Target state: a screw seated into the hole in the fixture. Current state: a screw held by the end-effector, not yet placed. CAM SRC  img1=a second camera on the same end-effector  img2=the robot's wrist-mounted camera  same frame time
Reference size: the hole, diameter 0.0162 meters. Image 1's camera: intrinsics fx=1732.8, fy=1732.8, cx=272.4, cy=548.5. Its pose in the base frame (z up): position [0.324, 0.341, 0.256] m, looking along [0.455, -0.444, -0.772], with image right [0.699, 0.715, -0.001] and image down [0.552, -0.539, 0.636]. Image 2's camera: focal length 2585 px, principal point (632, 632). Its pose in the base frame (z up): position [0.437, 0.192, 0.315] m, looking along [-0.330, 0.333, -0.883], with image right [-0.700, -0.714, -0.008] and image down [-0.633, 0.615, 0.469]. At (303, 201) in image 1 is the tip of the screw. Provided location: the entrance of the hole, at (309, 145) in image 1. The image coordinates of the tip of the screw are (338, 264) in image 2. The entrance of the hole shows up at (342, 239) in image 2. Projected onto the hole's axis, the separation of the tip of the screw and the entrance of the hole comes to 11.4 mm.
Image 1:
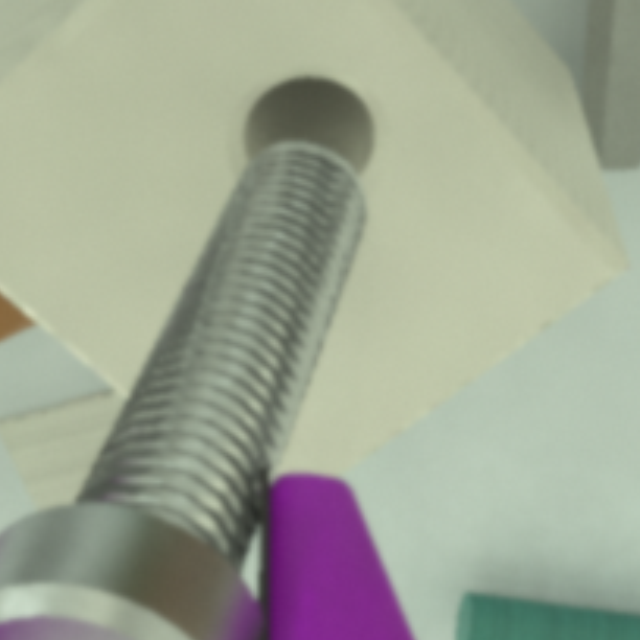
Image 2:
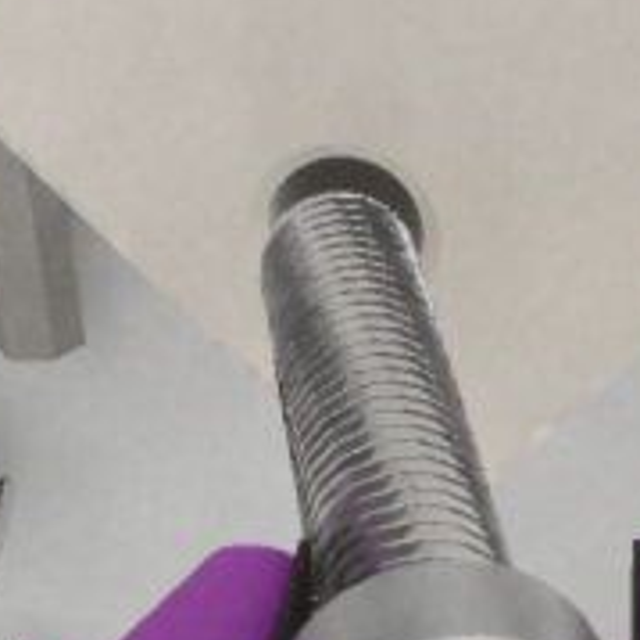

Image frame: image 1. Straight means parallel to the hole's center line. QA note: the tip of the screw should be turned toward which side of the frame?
Left
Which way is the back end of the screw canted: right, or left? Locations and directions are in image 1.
It's canted left.
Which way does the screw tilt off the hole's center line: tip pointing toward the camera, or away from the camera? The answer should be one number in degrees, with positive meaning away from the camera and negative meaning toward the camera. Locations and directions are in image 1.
4
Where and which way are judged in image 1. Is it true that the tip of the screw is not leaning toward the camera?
Yes
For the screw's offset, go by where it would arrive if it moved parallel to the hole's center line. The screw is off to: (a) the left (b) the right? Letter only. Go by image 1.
a
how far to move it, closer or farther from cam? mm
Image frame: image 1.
closer, 1 mm
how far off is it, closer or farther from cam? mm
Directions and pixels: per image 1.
farther, 1 mm
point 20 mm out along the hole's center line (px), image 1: (312, 226)
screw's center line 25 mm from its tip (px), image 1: (260, 301)
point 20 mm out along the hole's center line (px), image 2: (320, 309)
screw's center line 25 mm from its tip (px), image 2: (363, 373)
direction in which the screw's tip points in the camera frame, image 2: [-0.19, -0.51, 0.84]
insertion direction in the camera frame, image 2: [0.01, -0.47, 0.88]
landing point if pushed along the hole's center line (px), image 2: (350, 225)
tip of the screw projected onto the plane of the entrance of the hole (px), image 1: (301, 156)
